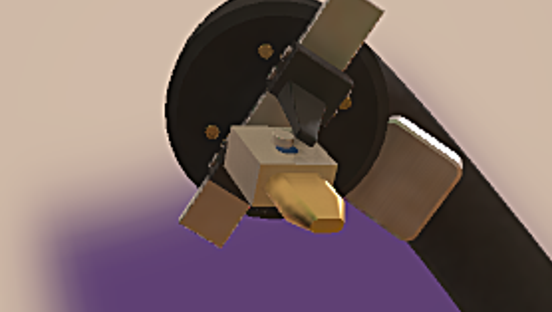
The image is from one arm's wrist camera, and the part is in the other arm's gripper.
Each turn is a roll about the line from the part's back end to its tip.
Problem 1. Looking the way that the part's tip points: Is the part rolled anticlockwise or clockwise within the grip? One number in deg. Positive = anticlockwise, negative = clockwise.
-24.2

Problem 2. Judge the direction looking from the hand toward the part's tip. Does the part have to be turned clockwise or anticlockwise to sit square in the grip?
Anticlockwise

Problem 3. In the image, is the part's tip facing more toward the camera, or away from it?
Toward

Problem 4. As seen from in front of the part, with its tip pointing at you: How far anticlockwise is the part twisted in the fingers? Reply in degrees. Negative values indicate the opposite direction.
24.2

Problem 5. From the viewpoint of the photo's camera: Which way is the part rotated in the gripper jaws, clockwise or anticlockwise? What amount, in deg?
24.2 degrees anticlockwise
